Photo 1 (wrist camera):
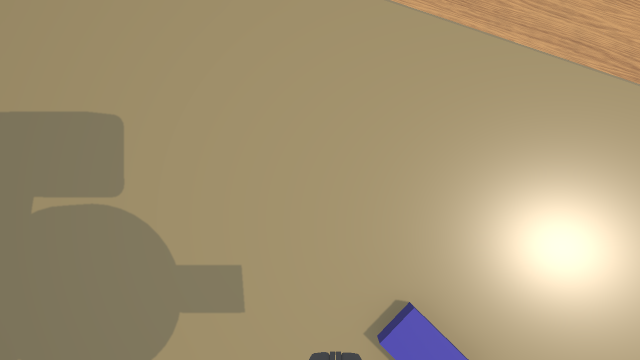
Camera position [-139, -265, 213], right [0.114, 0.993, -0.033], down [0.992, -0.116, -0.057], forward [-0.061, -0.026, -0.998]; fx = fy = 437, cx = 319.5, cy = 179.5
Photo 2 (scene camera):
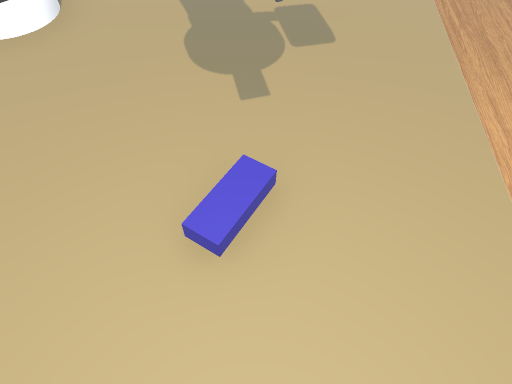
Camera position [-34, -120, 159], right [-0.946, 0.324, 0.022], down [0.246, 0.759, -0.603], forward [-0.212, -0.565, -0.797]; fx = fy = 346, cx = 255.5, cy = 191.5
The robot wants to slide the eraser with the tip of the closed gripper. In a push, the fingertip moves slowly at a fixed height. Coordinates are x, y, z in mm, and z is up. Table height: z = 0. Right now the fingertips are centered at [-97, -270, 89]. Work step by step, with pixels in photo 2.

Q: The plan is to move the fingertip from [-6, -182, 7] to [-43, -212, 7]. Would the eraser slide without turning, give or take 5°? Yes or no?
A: Center of mass: [232, 202]
Path: [141, 311] to [207, 231]
The line of the push goes through the center of mass.
That leaves almost no lever to turn it.
Answer: Yes
